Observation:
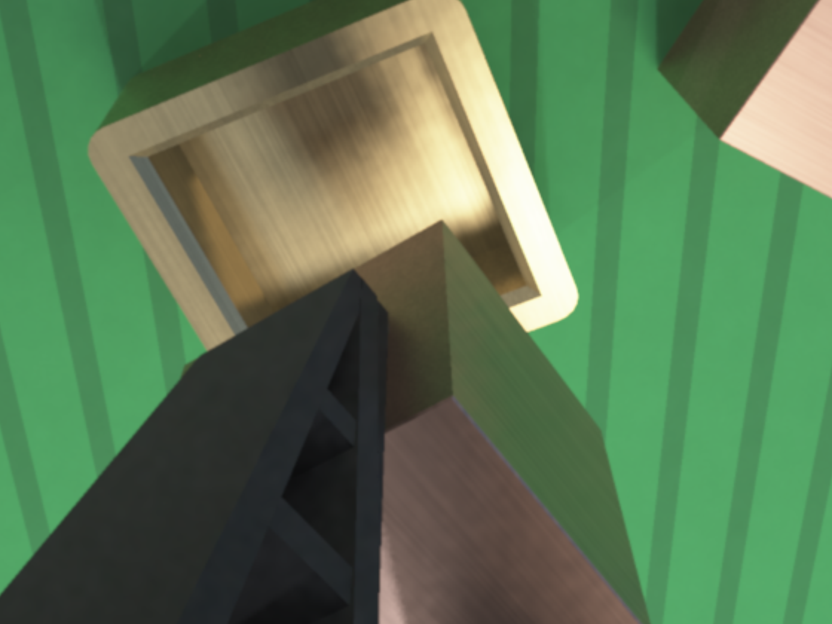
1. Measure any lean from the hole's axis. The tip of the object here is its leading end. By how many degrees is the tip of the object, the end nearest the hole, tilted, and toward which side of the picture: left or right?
3° to the right
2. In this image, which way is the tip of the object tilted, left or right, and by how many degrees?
Right, 3 degrees
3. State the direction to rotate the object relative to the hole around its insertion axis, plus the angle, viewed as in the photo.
clockwise, 11°
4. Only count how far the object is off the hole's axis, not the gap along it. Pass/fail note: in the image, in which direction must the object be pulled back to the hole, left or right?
Left
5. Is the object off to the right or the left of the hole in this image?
The right
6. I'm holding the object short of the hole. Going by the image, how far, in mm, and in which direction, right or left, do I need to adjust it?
5 mm, left
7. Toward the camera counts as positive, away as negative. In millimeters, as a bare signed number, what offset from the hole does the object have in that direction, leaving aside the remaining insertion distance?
-6
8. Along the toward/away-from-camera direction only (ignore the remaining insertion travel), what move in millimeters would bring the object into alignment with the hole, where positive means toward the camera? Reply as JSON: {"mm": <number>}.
{"mm": 6}
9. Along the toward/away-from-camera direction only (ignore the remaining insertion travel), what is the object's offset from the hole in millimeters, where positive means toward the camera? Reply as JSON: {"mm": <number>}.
{"mm": -6}
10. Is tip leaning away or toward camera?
toward
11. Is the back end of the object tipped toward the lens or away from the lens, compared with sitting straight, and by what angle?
Away from the lens, 2°
